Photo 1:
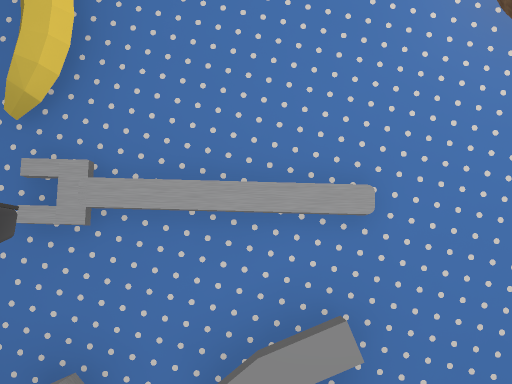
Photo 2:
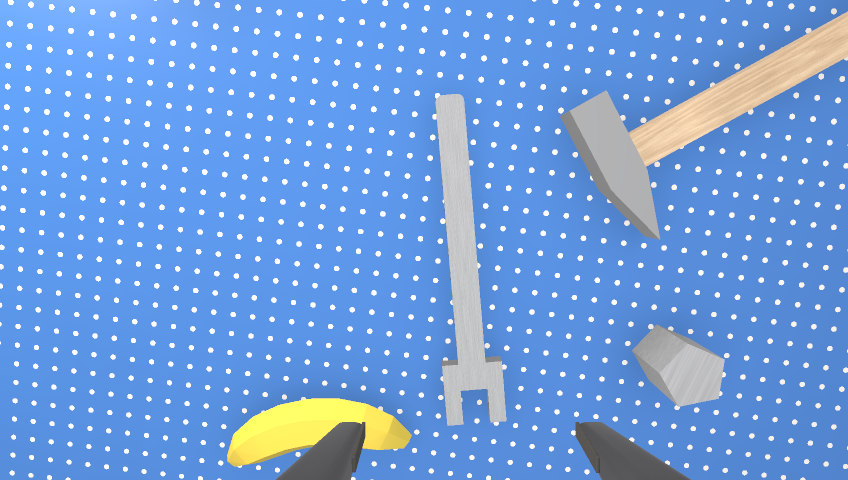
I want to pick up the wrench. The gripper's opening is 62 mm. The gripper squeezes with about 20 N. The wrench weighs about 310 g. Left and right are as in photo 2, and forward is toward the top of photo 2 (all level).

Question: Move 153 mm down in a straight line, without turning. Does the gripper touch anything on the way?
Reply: No.
